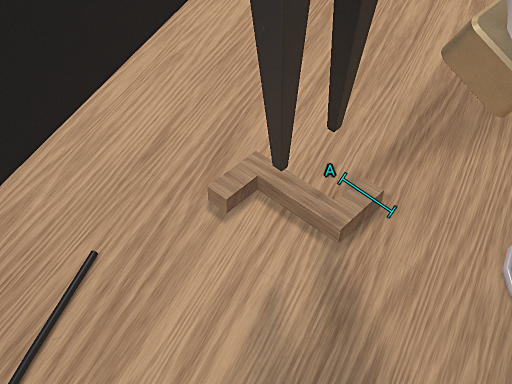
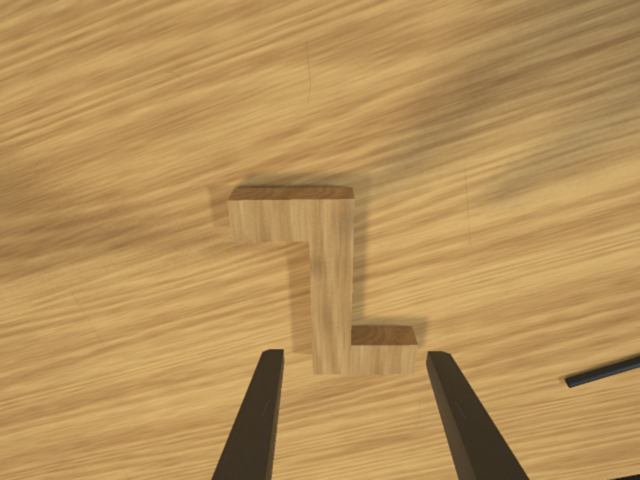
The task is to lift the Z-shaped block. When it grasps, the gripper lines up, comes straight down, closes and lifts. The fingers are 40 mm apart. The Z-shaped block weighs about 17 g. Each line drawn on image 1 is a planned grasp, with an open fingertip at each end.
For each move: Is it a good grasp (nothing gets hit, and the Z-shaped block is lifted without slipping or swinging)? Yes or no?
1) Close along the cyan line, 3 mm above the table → Yes
